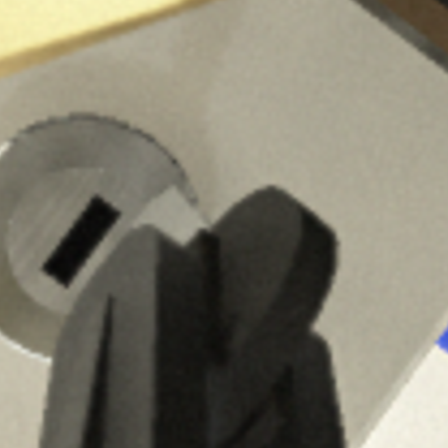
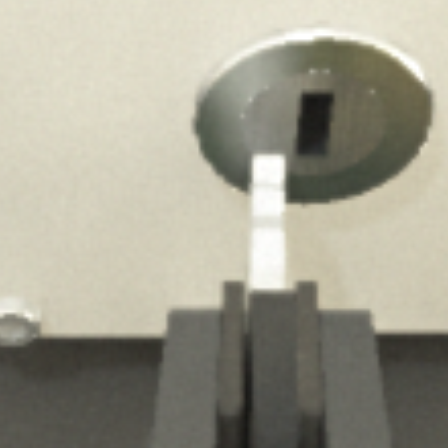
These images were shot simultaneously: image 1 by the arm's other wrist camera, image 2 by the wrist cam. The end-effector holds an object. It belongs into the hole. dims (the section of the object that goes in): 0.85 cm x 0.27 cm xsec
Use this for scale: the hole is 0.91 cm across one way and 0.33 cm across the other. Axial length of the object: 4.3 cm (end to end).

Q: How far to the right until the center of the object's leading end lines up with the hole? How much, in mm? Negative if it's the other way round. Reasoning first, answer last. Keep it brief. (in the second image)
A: Tip at [266, 165], hole at [313, 124]
Gap along the axis ≈ 0.2 mm
Pushed straight in, it lands at [266, 164]
Its miss has a component of 51.8 px to the left
Scale that way ≈ 9.99 px/mm
Offset = 51.8 / 9.99 = 5.2 mm
Final answer: 5.2
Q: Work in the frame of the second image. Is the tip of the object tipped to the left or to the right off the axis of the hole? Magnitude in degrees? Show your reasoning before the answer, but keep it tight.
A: Tip at [266, 165]
30 mm back along its center line: [266, 412]
If it were straight, that would be at [288, 419]
The difference has a component of 21.1 px to the left
At about 11.54 px/mm, that's 21.1 / 11.54 = 1.8 mm
Its rear end leans asin(1.8 / 30) = 3° that way, so its tip points to the right
Final answer: Right, 3 degrees
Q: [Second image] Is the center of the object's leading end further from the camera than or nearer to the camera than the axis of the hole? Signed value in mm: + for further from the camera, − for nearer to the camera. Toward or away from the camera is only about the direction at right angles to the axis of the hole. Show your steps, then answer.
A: The second image: tip at [266, 165], hole at [313, 124]
The first image: tip at [152, 221], hole at [81, 241]
Let g be the gap along the axis, d the offset away from the second image's camera, and s the offset to the right in the second image
s ≈ -5.2 mm
In the second image it looks 3.5 mm out along the axis: 0.72 g + 0.7 d + 0.02 s = 3.5
In the first image it looks 7.0 mm across the axis (right is positive): 0.83 d - 0.56 s = 7.0
Solving: g = 0.2 mm, d = 4.9 mm
Final answer: 4.9
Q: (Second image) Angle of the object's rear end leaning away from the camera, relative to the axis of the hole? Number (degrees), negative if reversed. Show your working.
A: If it were straight, the object would be seen about 47° from end-on
It's seen about 45° from end-on
Its rear end leans 47 - 45 = 2° nearer to the camera, so its tip points further from the camera
Final answer: -2
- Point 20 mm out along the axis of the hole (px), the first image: [104, 286]
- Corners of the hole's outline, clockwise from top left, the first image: [95, 193], [122, 213], [66, 288], [39, 269]
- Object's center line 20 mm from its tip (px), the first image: [192, 278]
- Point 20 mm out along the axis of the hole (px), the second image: [333, 284]
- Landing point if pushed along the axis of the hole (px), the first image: [151, 220]
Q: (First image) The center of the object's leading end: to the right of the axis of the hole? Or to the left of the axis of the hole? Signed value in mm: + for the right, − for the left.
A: 6.9
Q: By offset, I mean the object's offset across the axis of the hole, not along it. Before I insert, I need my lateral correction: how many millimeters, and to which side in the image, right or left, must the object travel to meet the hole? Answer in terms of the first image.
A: 6.9 mm, left
